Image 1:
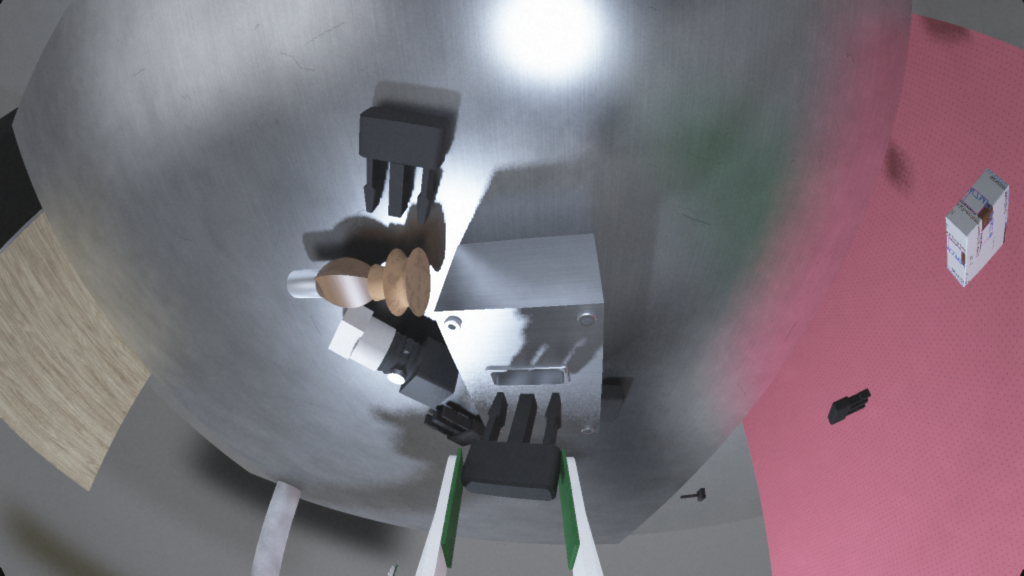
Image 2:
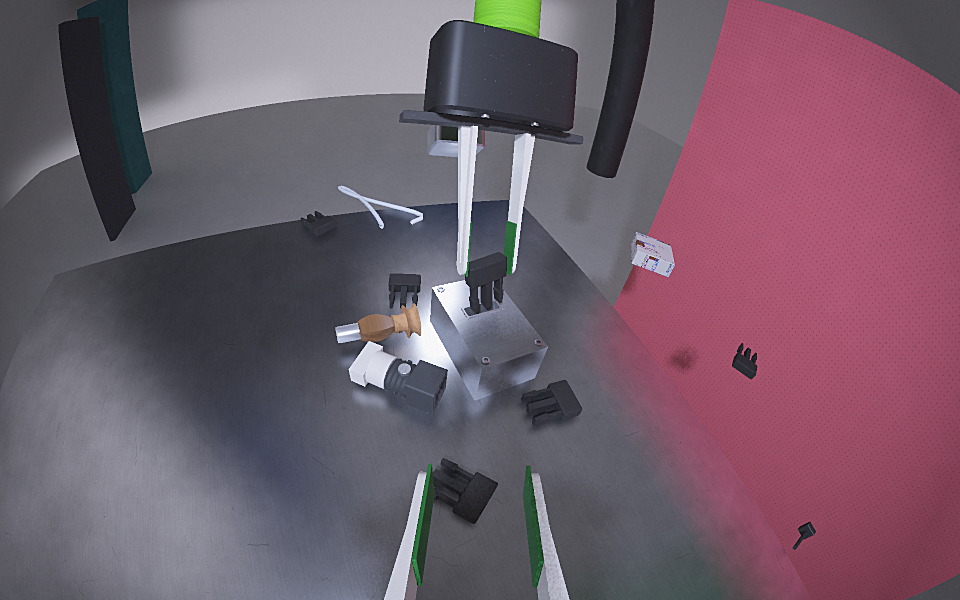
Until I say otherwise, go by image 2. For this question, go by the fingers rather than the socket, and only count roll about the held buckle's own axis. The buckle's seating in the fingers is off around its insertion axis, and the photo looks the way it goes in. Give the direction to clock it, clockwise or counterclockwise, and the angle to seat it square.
clockwise, 13°
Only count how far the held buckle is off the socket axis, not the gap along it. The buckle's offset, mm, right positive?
2.9 mm
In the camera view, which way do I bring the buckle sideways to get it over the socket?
To the left
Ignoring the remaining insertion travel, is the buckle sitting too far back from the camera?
No.
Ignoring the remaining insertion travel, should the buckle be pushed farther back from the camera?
Yes.
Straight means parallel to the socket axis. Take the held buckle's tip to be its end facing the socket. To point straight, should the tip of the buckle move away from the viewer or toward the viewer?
away
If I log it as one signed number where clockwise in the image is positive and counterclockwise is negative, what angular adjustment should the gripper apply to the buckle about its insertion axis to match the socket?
5°
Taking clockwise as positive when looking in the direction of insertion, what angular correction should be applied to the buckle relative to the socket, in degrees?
5°
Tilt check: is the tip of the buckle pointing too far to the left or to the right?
right
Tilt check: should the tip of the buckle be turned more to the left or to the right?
left
